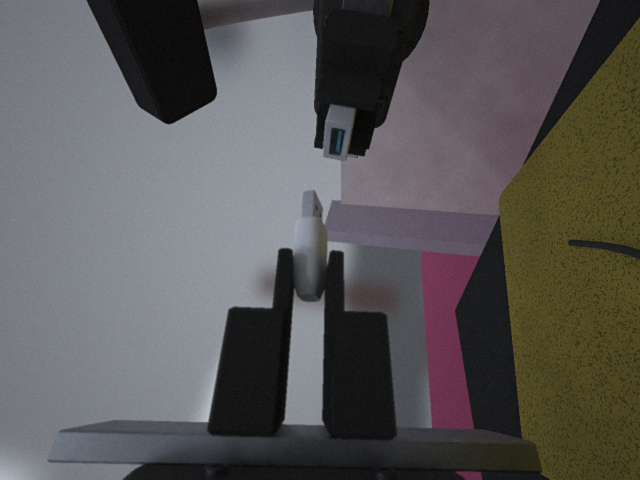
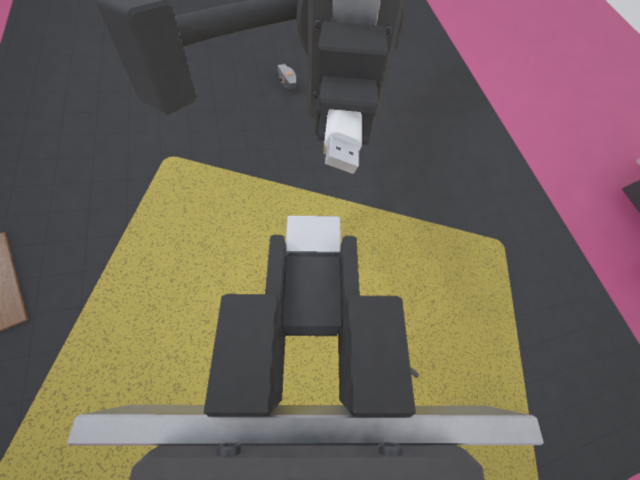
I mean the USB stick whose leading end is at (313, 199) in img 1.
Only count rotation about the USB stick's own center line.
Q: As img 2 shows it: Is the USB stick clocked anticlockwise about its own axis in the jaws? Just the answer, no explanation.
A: No
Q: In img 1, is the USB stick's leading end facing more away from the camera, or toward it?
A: Away
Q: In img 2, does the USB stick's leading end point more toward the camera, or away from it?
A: Toward
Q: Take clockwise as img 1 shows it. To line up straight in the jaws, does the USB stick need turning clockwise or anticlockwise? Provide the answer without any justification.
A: Clockwise
